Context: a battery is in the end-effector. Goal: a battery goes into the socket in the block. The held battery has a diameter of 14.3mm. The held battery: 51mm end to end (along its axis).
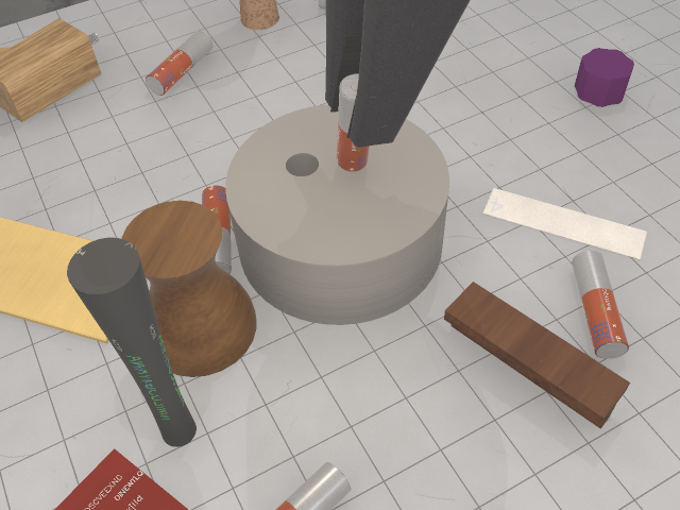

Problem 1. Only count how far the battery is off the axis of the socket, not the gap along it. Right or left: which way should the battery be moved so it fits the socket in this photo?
left
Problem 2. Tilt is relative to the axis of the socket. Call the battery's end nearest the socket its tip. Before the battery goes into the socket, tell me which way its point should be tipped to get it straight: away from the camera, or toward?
Toward
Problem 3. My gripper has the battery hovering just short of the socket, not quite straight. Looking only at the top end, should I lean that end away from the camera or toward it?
Away from the camera.
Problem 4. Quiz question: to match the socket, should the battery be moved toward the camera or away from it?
Away from it
